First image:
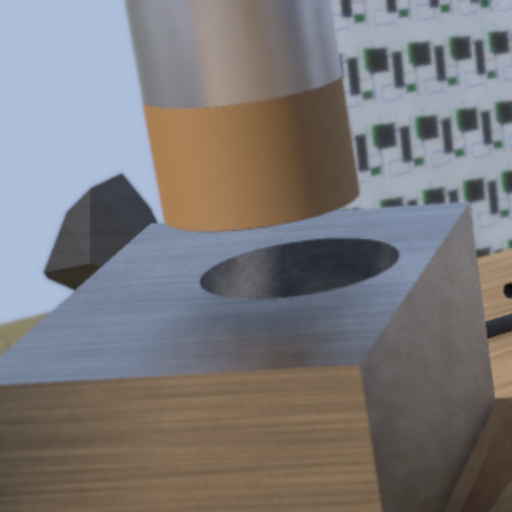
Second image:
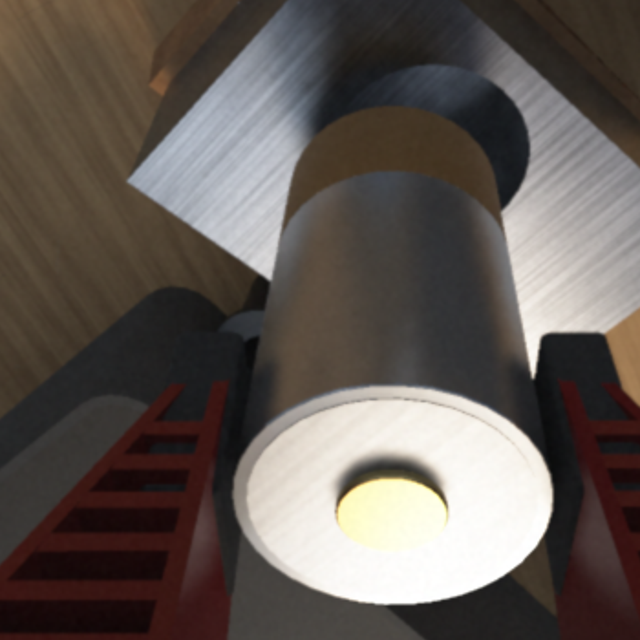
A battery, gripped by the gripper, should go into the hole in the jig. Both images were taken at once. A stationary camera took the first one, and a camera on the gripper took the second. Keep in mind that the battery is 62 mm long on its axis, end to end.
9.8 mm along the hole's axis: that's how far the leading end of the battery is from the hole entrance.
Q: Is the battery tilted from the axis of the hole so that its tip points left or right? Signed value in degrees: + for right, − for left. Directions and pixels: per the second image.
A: +1.7
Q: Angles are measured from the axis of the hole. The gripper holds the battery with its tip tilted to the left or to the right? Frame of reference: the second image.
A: The tip is tilted to the right.
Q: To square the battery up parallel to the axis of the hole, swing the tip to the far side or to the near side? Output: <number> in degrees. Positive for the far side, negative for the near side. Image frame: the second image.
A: -1.0
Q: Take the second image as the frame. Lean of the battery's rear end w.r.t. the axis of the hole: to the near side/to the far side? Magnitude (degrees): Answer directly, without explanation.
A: 1.0° to the near side
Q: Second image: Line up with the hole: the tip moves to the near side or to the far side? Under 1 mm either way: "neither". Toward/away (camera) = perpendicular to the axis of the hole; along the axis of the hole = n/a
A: near side
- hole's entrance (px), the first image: (300, 267)
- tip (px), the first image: (262, 207)
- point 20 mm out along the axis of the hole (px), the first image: (281, 150)
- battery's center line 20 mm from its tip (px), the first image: (242, 88)
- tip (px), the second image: (392, 199)
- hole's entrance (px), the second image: (429, 158)
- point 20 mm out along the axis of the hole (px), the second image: (438, 224)
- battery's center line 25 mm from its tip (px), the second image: (392, 293)
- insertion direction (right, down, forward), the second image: [0.00, -0.55, 0.84]
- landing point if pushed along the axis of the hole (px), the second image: (391, 168)
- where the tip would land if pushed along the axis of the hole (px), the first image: (272, 263)
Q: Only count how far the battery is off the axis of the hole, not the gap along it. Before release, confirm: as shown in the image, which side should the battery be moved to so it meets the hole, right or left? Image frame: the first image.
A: Right
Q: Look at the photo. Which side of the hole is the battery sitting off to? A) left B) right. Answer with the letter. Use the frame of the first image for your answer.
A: A
